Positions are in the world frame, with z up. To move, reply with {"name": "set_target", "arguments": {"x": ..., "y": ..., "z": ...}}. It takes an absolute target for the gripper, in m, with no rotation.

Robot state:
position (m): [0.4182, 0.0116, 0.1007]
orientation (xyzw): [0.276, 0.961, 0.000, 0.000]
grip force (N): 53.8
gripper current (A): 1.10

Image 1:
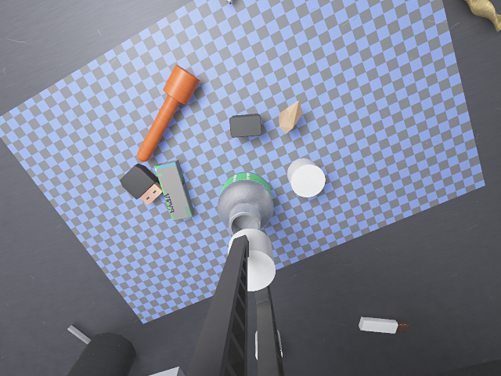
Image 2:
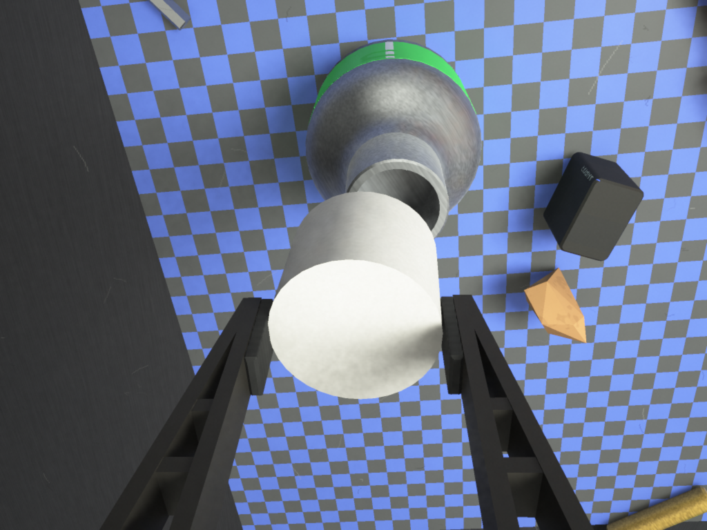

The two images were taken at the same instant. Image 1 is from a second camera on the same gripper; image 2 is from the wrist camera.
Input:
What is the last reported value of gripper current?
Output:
1.10 A

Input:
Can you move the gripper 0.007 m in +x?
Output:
{"name": "set_target", "arguments": {"x": 0.4252, "y": 0.0116, "z": 0.1007}}

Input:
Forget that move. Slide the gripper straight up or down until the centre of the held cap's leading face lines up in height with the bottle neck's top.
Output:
{"name": "set_target", "arguments": {"x": 0.4182, "y": 0.0116, "z": 0.0829}}
